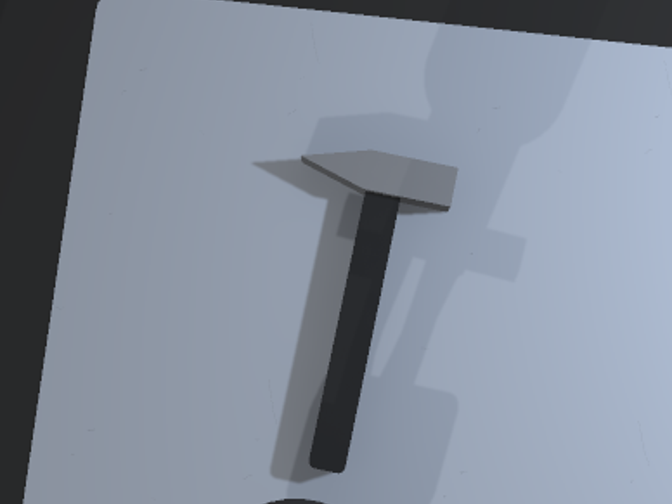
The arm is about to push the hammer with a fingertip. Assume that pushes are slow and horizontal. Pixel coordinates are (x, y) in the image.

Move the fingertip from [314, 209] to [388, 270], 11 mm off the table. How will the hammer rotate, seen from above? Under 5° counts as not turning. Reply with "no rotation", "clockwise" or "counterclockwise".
counterclockwise

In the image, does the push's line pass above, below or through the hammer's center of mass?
Below it

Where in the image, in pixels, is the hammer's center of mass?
[388, 193]
